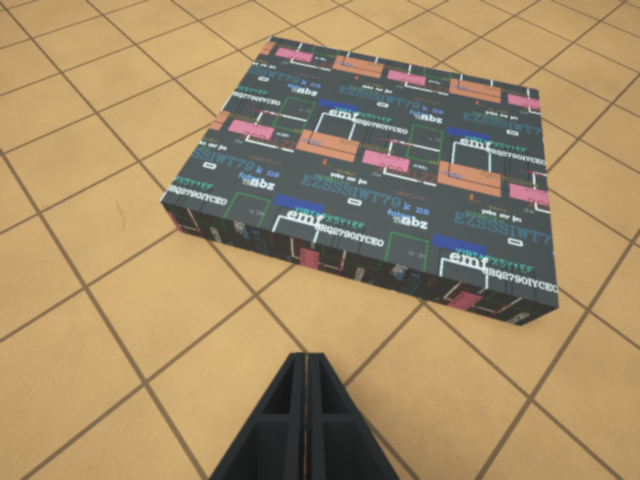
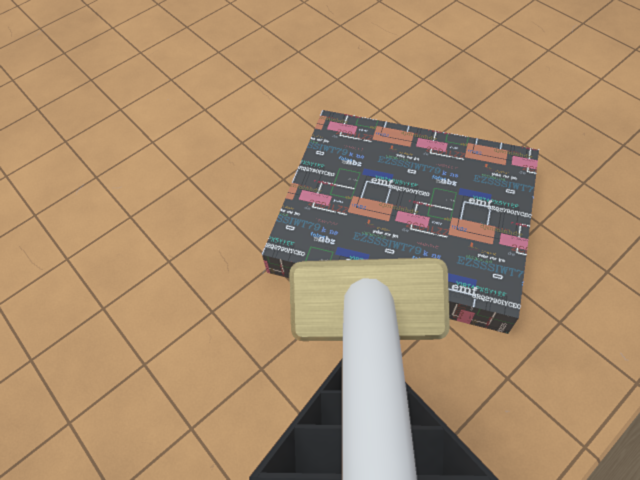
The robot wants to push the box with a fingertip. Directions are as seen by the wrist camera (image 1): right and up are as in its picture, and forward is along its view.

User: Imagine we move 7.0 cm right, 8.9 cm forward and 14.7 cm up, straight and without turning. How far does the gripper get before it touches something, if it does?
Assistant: About 3.4 cm

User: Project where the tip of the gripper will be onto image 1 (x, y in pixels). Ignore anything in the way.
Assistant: [434, 58]
